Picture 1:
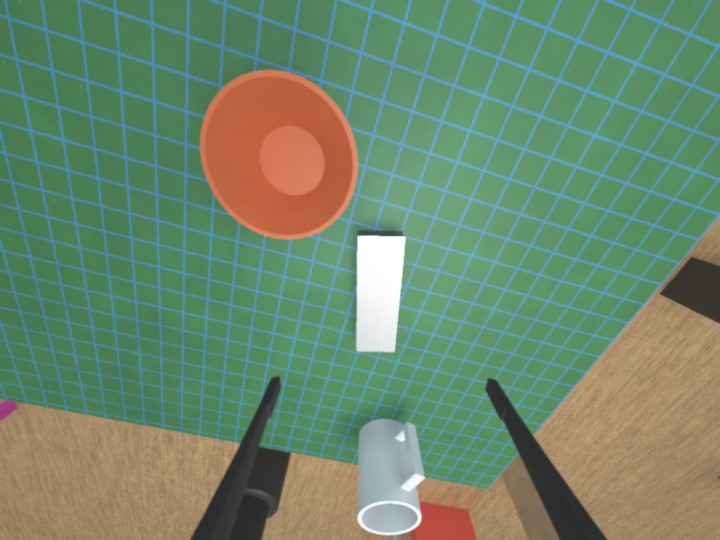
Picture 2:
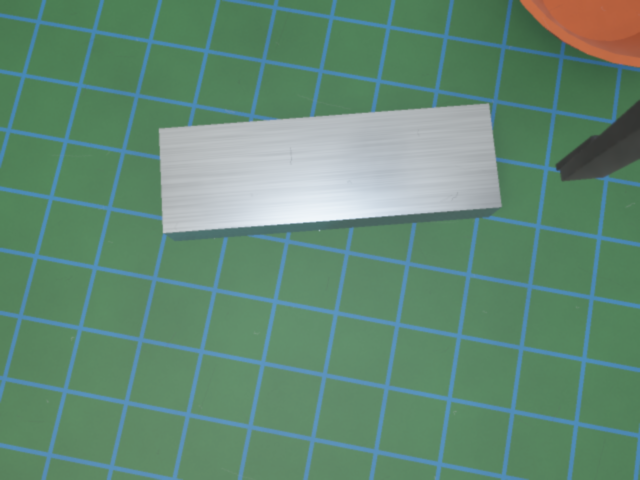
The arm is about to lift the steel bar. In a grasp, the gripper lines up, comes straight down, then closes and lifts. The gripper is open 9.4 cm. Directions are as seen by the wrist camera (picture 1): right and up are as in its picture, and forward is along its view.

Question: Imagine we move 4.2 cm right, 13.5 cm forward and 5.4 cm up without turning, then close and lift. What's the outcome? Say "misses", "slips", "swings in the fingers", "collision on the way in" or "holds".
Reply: collision on the way in
